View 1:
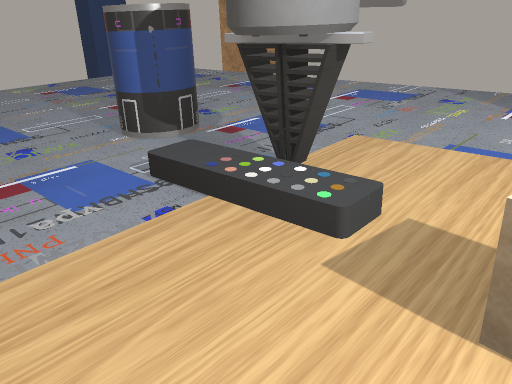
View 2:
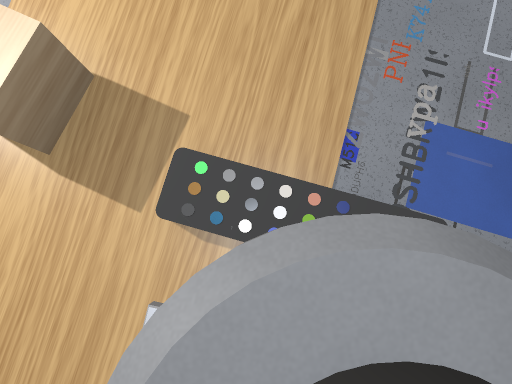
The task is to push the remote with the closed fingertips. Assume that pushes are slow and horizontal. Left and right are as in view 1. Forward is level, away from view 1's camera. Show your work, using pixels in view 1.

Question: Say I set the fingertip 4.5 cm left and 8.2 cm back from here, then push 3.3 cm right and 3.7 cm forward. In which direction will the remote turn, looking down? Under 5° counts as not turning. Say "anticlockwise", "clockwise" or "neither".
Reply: Center of mass: [250, 178]
Path: [216, 215] to [277, 186]
Looking along the push, its line passes 1.7 cm right of the center of mass.
Pushing on the right turns it counterclockwise.
Answer: anticlockwise
